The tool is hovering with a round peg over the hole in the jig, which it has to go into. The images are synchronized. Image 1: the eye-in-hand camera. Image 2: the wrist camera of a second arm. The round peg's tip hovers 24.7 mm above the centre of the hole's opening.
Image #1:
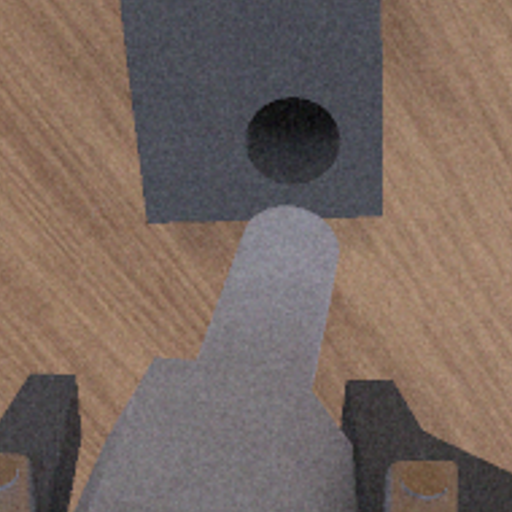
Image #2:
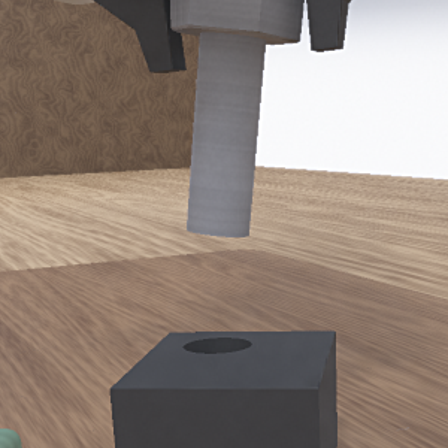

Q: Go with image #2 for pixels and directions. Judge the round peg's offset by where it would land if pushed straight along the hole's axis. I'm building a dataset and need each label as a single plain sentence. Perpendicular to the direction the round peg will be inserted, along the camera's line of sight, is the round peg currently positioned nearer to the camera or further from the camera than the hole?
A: It is positioned further from the camera.

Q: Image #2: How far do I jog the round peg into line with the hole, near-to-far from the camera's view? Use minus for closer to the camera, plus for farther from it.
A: -6 mm
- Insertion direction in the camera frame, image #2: [0.03, 0.95, 0.30]
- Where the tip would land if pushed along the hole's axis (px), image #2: (223, 339)
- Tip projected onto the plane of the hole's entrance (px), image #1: (292, 173)
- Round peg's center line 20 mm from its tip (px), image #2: (225, 140)
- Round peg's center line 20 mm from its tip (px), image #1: (266, 332)
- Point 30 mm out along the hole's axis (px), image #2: (210, 210)
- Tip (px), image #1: (289, 249)
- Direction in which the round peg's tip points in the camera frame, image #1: [0.21, -0.50, 0.84]

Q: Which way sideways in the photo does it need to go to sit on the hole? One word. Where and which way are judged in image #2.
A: left

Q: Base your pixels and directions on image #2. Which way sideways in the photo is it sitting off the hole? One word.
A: right
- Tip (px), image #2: (217, 232)
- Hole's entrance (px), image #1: (292, 141)
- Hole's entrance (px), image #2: (217, 345)
